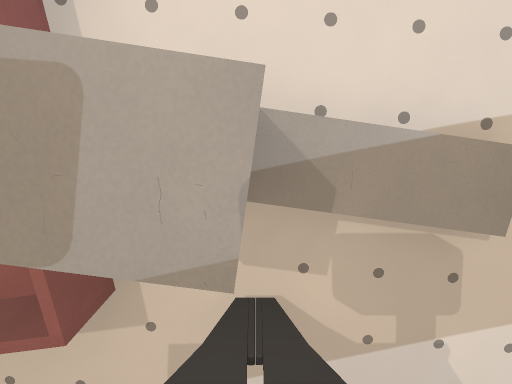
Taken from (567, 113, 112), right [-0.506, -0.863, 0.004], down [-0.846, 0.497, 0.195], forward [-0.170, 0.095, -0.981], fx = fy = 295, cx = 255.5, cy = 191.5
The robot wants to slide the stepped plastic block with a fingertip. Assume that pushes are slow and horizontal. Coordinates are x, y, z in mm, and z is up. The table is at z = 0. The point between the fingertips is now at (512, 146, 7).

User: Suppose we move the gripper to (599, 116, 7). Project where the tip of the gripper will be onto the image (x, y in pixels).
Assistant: (199, 51)

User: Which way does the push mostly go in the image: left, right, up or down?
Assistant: up

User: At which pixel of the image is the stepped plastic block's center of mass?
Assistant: (273, 161)

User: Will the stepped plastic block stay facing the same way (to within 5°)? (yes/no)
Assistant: no
